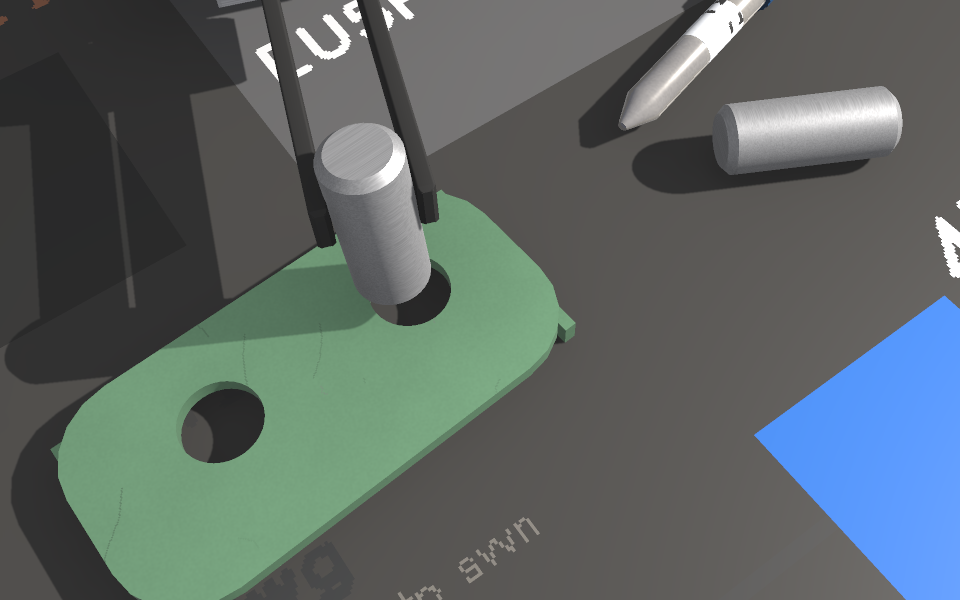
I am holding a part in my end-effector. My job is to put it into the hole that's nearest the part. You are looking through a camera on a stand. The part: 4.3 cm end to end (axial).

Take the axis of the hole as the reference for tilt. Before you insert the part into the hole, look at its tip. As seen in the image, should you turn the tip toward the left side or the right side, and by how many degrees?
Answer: The left side, 2.3 degrees
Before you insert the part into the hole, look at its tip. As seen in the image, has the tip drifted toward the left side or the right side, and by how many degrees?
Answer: The right side, 2.3 degrees
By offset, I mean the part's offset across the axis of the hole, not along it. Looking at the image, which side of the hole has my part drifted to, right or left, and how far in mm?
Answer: Left, 3.1 mm
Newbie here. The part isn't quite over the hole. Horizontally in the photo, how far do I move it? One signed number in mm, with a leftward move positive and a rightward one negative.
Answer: -3.1 mm
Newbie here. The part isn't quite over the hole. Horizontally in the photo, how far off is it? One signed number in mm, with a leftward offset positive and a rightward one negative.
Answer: +3.1 mm
